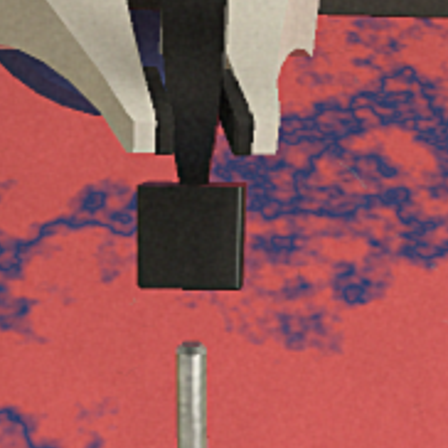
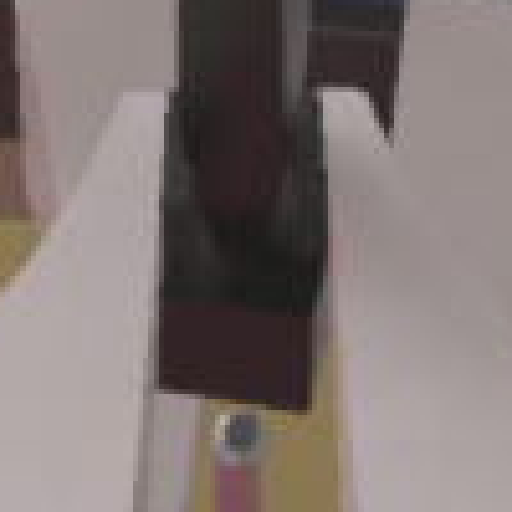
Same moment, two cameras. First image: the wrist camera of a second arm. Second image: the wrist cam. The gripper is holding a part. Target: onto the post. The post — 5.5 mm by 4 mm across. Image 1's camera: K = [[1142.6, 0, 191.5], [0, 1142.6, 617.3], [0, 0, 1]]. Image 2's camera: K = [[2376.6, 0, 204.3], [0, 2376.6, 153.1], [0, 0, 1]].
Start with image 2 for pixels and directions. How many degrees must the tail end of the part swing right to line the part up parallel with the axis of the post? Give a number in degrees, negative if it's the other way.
1

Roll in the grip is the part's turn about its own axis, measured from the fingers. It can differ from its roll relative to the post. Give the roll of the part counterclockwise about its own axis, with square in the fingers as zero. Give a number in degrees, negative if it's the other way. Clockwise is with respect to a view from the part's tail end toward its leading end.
-12

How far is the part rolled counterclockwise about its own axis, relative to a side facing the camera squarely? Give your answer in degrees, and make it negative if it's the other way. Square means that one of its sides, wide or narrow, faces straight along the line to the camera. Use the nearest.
-11

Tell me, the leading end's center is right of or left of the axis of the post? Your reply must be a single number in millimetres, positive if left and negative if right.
0

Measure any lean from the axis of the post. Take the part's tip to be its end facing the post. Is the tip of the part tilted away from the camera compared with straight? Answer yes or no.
yes

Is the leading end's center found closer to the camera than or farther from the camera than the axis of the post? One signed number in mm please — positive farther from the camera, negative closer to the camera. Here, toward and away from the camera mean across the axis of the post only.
3

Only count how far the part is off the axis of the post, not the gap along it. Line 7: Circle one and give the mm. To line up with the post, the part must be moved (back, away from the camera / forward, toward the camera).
Forward, toward the camera, 3 mm

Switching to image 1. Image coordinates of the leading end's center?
[192, 283]

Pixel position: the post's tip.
[191, 343]

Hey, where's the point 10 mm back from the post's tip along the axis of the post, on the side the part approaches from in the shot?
[190, 261]

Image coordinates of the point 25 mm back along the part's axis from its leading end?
[195, 51]

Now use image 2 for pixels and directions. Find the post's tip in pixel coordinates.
[241, 431]

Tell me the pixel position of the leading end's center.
[246, 331]

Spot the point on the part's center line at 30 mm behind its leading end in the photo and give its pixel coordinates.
[245, 39]

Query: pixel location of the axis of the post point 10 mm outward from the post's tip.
[244, 343]

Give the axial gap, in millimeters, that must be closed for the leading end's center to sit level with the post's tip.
8 mm

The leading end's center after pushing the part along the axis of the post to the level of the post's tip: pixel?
[243, 401]

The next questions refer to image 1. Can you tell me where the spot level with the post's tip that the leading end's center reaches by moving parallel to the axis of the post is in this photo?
[193, 349]

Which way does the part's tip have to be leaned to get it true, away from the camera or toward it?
Away
